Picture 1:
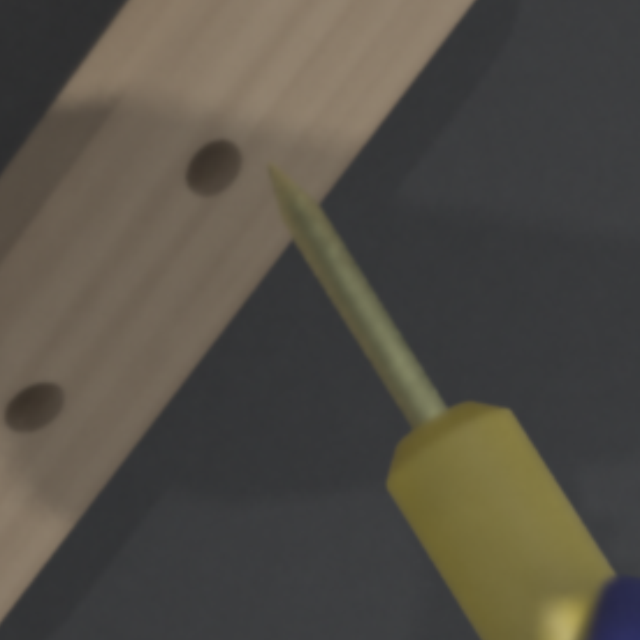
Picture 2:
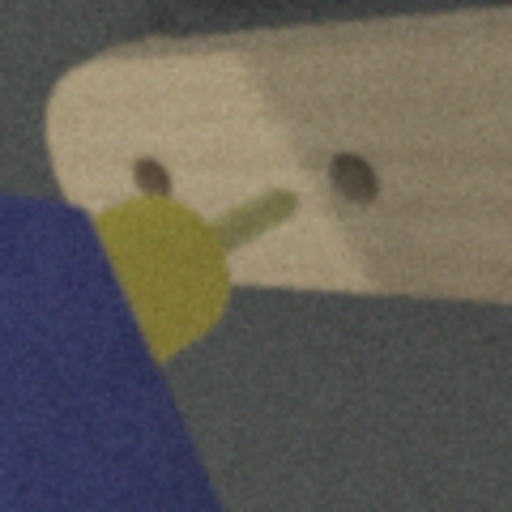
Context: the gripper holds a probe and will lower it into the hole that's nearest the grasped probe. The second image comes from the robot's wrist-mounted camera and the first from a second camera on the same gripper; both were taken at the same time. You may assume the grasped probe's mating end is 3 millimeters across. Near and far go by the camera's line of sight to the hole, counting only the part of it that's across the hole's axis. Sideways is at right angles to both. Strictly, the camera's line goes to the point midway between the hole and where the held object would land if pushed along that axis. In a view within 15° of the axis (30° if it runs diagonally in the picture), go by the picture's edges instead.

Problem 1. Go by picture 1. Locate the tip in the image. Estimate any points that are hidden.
(269, 164)
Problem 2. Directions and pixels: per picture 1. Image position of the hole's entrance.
(214, 168)
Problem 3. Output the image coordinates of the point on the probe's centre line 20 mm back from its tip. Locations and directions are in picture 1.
(405, 379)
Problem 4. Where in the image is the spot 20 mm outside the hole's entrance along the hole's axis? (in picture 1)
(377, 313)
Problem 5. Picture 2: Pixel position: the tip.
(298, 194)
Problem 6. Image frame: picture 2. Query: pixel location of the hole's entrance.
(353, 179)
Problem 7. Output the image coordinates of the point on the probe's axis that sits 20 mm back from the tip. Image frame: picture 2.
(197, 249)
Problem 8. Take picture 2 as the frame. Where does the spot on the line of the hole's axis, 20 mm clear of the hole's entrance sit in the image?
(206, 290)
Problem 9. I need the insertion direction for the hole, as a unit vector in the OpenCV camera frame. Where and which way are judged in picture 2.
[0.71, -0.38, 0.60]
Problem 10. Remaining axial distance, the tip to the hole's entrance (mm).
3.7 mm
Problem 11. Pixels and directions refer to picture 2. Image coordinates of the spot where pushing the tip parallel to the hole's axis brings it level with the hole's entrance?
(323, 175)
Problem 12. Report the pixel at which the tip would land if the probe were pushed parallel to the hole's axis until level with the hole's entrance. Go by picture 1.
(240, 139)
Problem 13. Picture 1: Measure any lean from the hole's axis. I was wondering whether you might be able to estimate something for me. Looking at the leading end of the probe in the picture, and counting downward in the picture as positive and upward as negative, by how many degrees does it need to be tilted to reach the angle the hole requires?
+16°
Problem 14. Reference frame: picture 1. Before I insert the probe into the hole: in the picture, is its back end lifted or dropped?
Dropped
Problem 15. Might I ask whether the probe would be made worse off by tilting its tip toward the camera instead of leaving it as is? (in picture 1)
Yes
